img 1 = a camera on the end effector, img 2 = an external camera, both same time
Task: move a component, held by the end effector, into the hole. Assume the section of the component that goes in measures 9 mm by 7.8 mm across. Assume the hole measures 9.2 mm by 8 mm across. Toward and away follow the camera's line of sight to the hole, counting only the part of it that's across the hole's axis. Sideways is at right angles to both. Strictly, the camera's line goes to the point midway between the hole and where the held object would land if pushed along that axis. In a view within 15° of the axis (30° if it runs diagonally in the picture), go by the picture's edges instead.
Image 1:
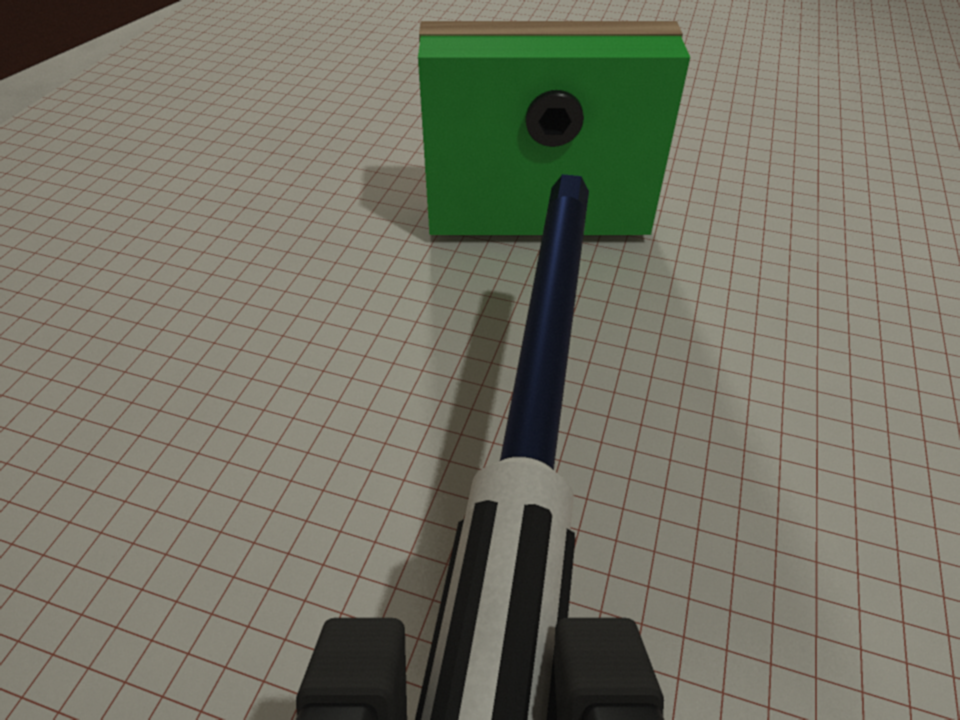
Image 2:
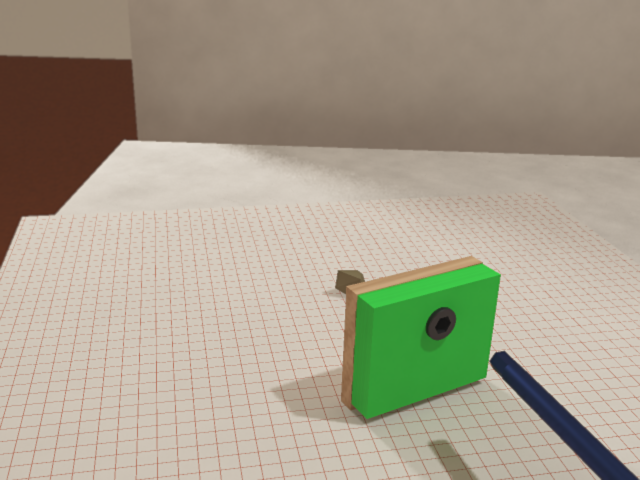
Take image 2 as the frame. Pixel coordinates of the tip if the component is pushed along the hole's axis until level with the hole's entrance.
[445, 321]
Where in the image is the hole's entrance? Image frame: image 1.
[554, 121]
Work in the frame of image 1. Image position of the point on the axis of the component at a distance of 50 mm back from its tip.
[546, 338]
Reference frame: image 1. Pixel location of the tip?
[570, 187]
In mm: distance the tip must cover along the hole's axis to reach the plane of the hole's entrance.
34.1 mm
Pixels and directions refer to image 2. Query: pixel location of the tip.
[497, 358]
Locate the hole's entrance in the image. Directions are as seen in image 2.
[443, 325]
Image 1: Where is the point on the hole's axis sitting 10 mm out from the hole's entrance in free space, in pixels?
[557, 141]
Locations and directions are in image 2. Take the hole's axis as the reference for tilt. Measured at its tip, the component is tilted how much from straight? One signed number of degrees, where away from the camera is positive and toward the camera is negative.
+7°
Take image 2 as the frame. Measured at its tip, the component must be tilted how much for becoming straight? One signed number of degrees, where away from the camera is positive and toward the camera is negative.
-7°
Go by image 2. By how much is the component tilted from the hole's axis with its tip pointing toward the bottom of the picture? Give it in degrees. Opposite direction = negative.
-7
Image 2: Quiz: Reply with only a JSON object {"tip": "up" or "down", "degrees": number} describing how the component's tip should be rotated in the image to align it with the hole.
{"tip": "down", "degrees": 7}
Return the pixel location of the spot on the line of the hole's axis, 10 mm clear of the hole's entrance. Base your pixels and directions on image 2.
[457, 335]
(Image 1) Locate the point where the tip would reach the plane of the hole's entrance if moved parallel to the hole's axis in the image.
[559, 115]
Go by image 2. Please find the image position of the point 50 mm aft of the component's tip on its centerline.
[575, 435]
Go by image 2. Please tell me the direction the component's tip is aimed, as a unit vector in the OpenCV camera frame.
[-0.34, -0.40, 0.85]
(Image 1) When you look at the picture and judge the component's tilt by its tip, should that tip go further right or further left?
The tip should go further left.
